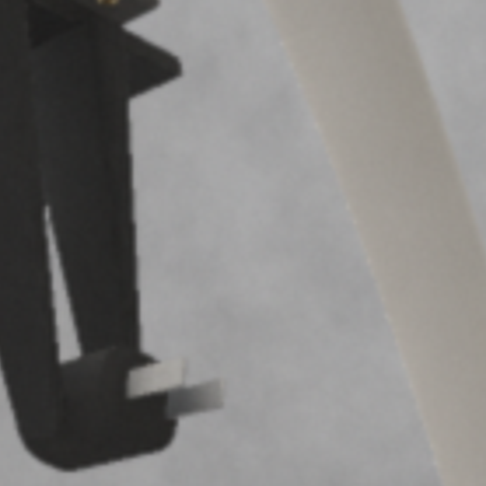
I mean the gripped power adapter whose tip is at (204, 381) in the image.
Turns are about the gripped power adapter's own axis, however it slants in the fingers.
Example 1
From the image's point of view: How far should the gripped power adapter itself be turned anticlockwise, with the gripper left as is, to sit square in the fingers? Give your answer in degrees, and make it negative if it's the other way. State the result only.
16
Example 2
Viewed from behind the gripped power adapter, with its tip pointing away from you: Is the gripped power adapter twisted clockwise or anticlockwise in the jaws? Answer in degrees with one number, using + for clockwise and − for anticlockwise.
-16
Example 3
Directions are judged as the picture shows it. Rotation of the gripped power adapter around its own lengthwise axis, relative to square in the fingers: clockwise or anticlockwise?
Clockwise
